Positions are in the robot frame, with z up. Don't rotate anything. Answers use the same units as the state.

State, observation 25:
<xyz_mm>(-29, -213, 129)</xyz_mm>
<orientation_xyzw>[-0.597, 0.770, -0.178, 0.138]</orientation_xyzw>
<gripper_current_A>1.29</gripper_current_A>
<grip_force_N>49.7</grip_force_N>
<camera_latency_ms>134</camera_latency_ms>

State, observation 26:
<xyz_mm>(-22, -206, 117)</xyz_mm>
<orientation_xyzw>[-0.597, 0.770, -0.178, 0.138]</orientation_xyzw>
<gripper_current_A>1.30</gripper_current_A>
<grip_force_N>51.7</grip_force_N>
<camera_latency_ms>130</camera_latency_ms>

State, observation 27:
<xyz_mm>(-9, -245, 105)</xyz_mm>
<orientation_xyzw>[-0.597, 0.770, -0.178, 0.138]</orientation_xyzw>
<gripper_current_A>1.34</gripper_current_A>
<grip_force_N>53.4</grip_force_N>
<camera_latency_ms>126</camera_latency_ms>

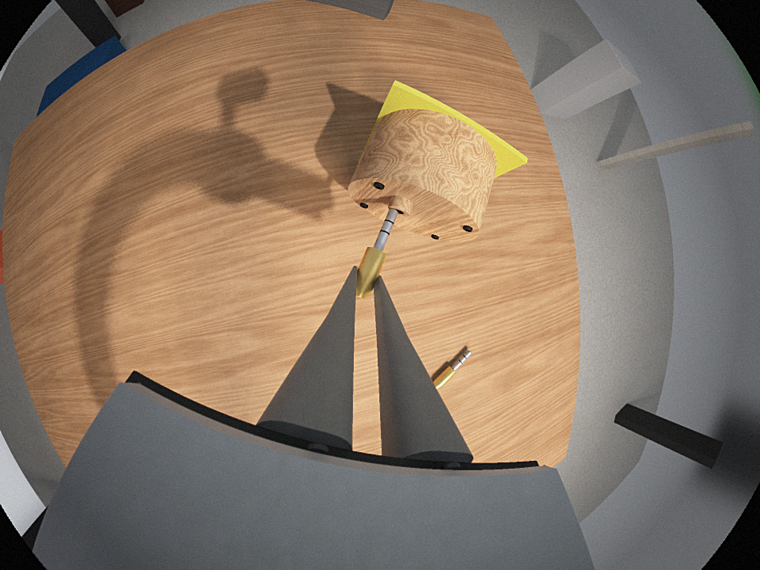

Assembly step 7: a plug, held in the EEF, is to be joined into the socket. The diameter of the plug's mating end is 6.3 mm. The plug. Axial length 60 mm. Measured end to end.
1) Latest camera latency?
126 ms
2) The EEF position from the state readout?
(-9, -245, 105)
